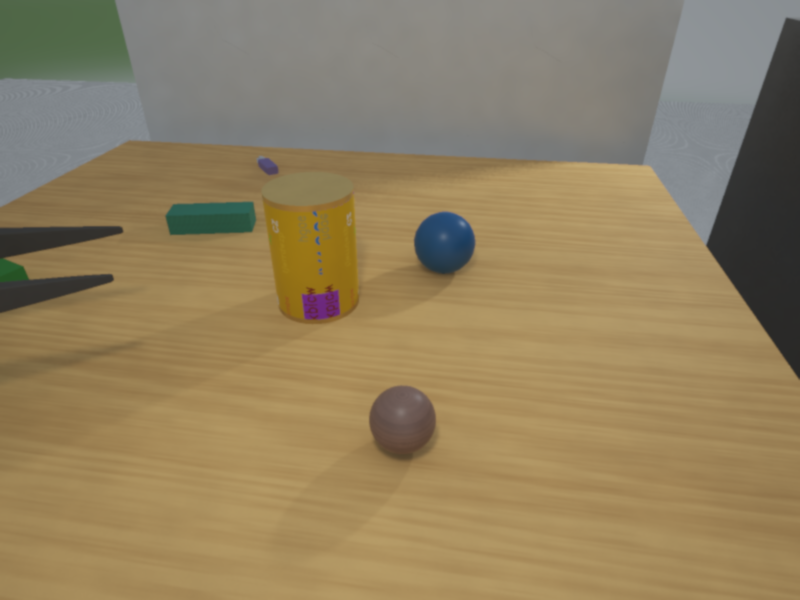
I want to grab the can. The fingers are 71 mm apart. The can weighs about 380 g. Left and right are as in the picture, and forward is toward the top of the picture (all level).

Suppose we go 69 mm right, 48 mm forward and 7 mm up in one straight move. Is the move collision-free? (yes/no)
yes
